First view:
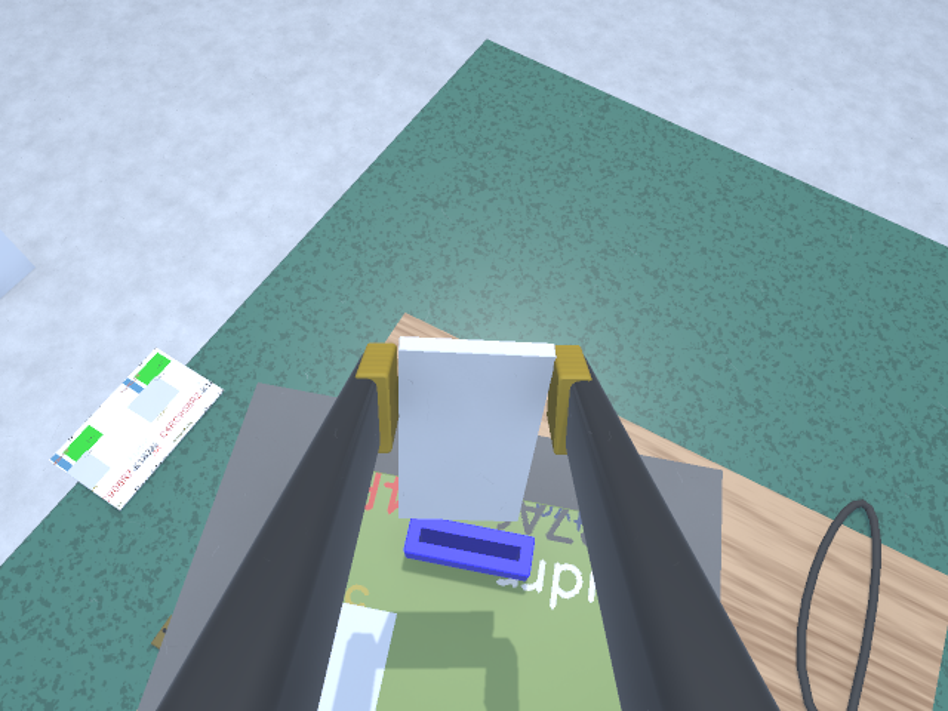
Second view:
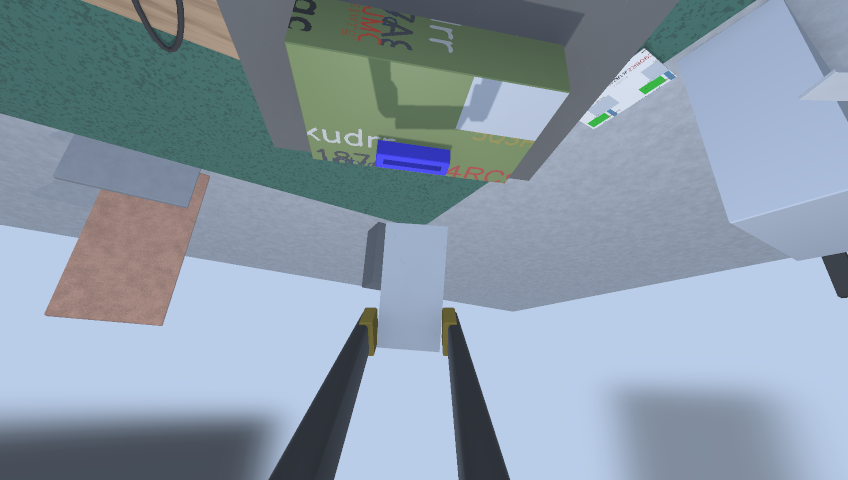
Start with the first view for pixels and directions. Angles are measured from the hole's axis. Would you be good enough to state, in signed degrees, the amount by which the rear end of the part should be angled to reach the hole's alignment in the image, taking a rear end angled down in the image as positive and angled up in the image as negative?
+18°
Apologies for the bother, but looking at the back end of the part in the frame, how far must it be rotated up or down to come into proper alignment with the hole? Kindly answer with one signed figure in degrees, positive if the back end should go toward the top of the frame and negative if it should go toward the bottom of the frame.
-18°
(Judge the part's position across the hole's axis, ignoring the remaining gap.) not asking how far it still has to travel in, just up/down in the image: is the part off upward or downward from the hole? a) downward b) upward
b
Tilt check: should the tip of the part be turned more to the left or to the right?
right
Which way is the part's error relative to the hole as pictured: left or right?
Left
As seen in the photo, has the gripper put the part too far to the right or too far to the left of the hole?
It has put it too far to the left.
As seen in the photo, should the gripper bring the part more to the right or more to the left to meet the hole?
It should bring it more to the right.
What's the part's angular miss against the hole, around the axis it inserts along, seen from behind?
10 degrees counterclockwise
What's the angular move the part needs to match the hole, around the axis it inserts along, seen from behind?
10 degrees clockwise
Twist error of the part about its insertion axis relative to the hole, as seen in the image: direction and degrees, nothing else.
counterclockwise 10°
